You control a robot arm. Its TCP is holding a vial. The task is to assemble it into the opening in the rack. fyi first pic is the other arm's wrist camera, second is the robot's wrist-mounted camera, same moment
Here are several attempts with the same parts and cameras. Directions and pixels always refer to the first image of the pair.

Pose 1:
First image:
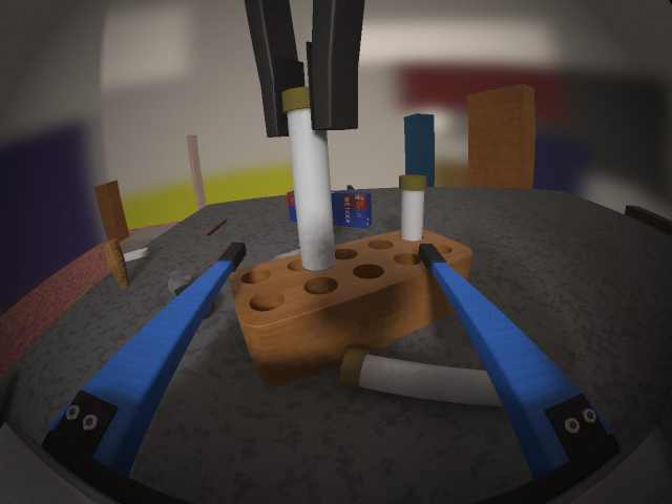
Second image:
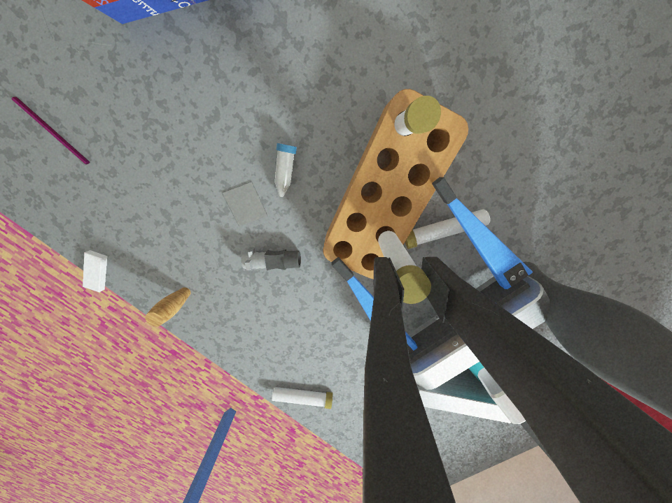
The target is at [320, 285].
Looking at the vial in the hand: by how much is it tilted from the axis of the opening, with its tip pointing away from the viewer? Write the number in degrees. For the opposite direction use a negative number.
0
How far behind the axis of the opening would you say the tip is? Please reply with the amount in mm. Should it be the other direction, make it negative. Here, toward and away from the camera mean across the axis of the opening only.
0
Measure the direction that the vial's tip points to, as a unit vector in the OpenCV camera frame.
[0.06, 0.92, 0.40]
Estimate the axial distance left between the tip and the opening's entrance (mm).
12

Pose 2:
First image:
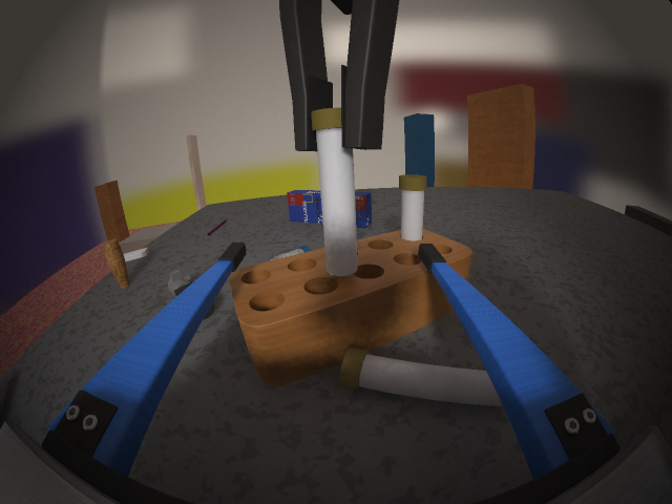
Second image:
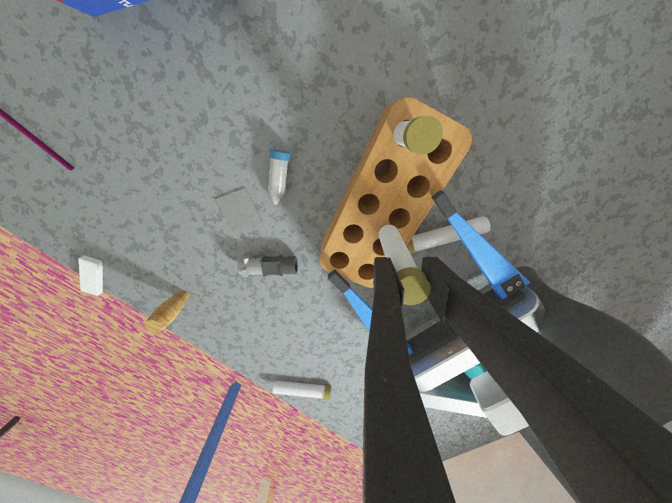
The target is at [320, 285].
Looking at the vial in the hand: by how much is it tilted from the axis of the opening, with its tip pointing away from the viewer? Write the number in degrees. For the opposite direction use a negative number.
0
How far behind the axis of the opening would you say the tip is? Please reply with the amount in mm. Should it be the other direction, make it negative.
8
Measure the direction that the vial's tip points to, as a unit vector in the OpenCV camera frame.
[0.06, 0.92, 0.40]
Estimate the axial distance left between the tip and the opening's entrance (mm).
3

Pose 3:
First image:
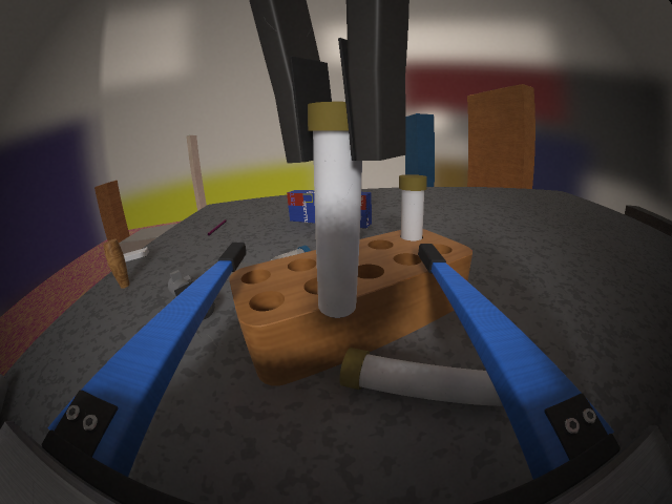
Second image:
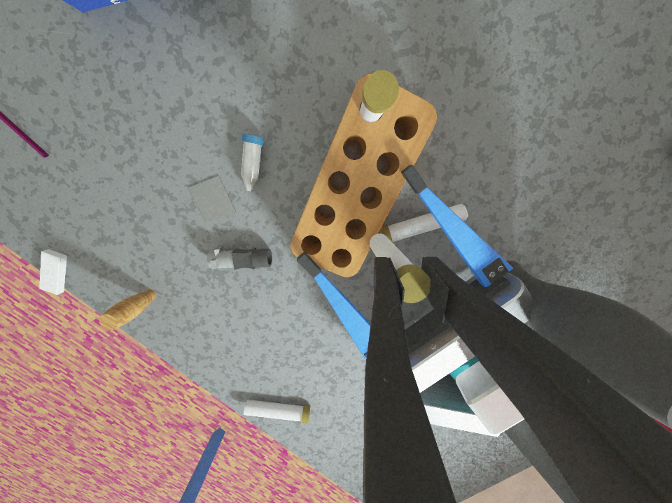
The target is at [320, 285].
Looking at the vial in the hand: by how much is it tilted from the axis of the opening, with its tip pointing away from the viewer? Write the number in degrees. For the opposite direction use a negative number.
4
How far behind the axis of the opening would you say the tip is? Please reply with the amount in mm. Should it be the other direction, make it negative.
-21
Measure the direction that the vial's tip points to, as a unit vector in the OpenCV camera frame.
[0.00, 0.89, 0.46]
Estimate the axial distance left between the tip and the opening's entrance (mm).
1

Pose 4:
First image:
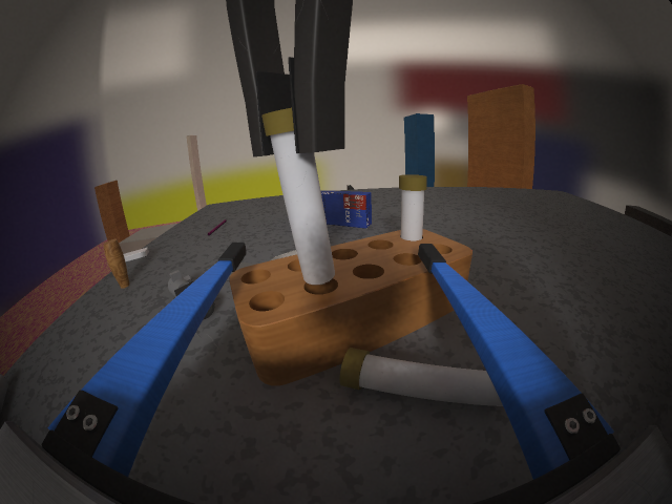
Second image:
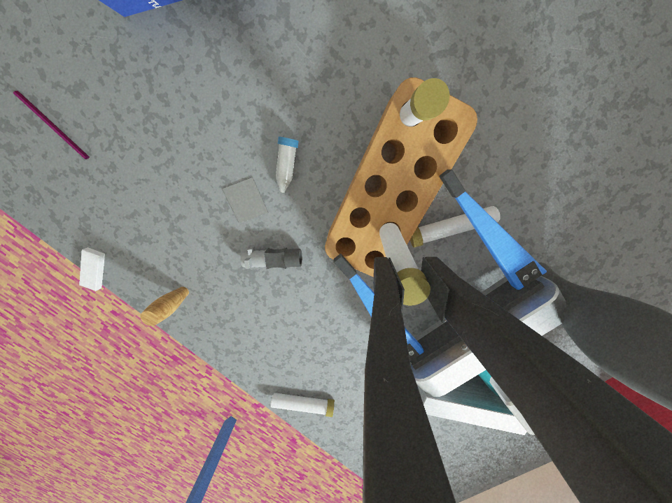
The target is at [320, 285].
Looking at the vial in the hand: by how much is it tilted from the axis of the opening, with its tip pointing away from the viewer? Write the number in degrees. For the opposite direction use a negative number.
6
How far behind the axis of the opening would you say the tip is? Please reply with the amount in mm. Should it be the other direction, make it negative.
2
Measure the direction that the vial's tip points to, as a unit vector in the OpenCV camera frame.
[0.15, 0.85, 0.50]
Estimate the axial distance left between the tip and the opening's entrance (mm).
4

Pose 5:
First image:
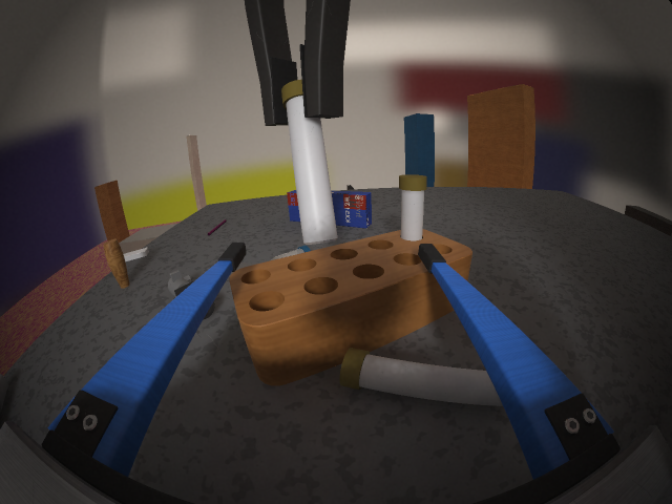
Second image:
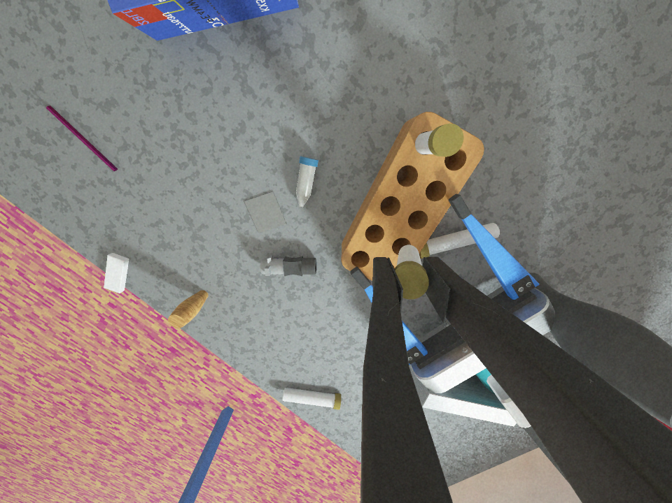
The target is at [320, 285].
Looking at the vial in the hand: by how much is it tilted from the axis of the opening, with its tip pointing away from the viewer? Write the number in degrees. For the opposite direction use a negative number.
-18
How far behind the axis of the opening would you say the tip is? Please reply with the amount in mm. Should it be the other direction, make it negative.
1
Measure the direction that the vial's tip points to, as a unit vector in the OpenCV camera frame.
[0.14, 0.99, 0.10]
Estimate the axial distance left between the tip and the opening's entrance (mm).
23

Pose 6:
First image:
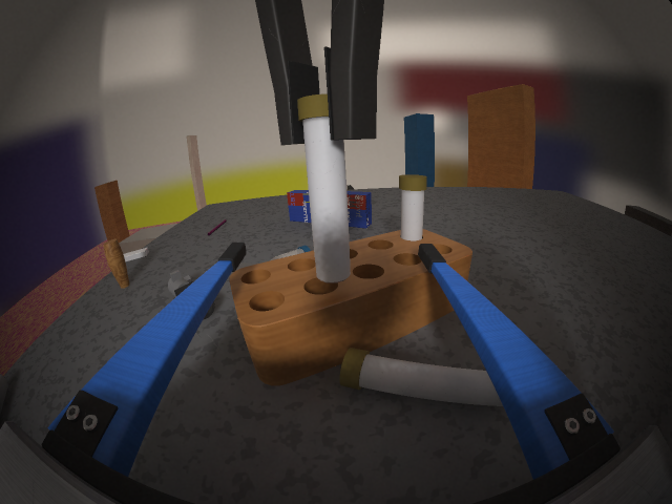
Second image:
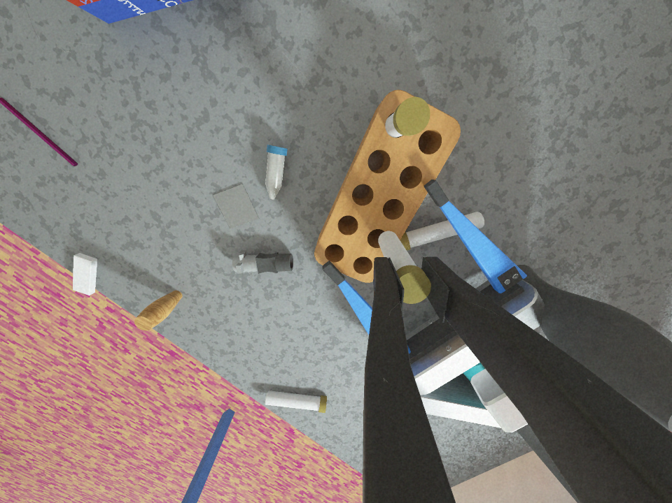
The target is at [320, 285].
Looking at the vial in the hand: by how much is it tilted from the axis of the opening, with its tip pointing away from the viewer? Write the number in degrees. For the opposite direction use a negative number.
0
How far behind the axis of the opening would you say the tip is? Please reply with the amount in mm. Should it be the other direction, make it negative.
-4
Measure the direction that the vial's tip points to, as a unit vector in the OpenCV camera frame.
[0.06, 0.92, 0.40]
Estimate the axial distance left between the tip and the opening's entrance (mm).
7
